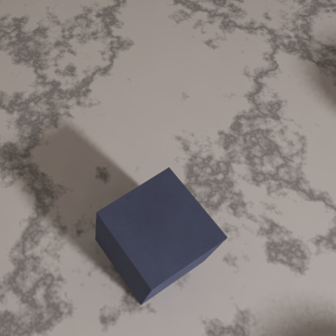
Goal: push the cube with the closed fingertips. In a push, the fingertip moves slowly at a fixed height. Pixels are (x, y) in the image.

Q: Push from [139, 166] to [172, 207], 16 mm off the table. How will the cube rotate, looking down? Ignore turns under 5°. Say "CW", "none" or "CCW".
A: CW
